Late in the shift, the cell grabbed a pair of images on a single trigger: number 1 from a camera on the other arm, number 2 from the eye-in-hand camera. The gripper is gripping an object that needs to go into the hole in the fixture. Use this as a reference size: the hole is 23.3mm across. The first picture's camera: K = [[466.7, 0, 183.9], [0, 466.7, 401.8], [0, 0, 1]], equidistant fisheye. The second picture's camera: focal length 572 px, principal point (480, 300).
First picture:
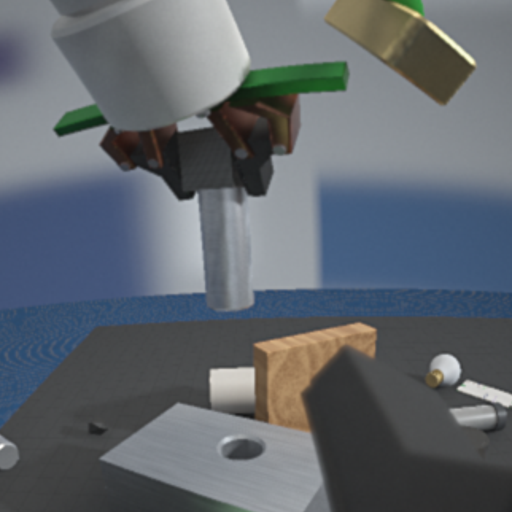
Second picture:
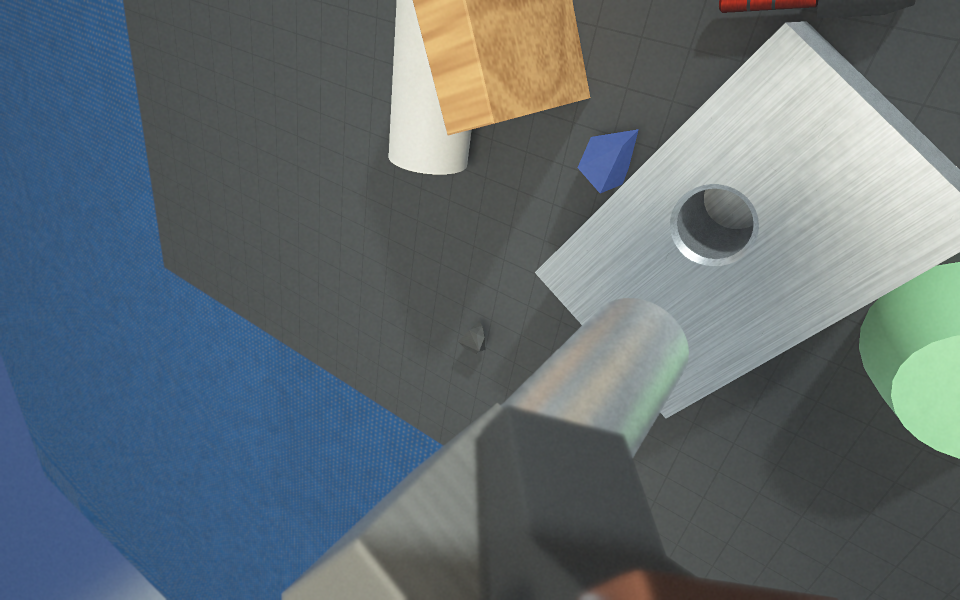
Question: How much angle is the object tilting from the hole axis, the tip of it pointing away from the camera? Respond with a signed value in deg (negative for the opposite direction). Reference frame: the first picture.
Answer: 0
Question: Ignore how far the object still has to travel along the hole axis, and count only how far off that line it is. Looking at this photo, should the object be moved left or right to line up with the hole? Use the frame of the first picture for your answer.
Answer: It should be moved right.
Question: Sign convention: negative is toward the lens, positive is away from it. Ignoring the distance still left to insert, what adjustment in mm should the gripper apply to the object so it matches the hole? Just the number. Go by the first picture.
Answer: 3.9
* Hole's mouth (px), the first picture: (241, 446)
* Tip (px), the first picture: (230, 305)
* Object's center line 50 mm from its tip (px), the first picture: (222, 198)
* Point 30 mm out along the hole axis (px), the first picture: (239, 397)
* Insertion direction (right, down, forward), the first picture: [0.09, 0.90, 0.44]
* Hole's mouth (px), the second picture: (712, 226)
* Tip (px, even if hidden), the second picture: (637, 343)
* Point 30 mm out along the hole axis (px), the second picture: (686, 255)
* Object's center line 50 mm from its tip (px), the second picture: (524, 486)
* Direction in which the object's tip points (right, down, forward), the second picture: [0.55, -0.37, 0.75]
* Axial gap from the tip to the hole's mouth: 79.1 mm
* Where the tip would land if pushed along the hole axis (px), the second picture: (722, 236)
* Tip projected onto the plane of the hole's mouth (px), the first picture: (237, 450)
